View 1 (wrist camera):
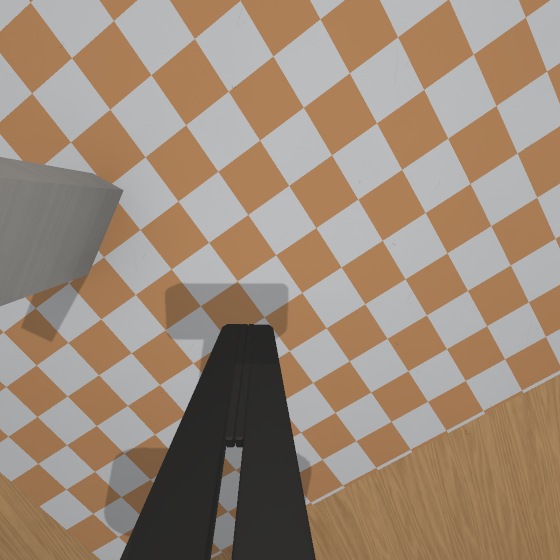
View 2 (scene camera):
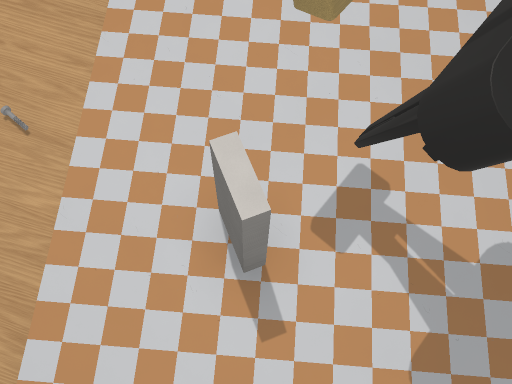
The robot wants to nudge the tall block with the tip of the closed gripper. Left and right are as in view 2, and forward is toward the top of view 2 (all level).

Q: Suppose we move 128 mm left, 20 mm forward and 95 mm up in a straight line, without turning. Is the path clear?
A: Yes
